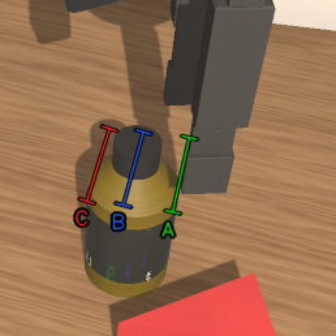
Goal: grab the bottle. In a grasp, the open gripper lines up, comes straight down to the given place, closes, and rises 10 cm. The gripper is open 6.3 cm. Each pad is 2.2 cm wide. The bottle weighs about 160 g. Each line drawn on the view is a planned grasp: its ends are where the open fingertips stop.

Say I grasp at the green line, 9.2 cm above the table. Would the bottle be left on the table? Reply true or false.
true
